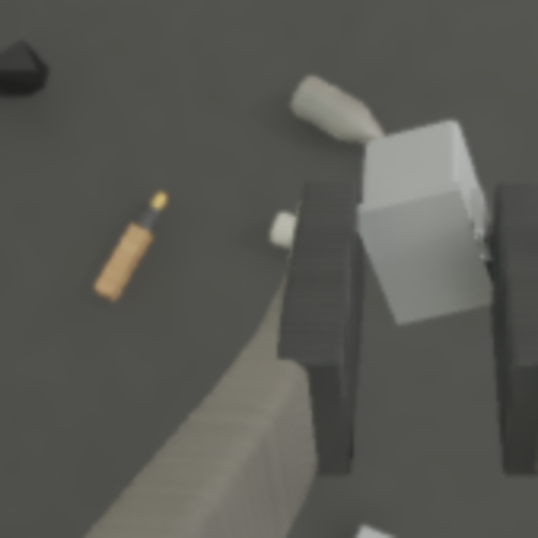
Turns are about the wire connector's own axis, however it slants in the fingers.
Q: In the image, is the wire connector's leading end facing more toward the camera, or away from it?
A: Away
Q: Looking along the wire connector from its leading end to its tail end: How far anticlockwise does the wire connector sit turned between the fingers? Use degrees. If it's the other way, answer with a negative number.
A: -17
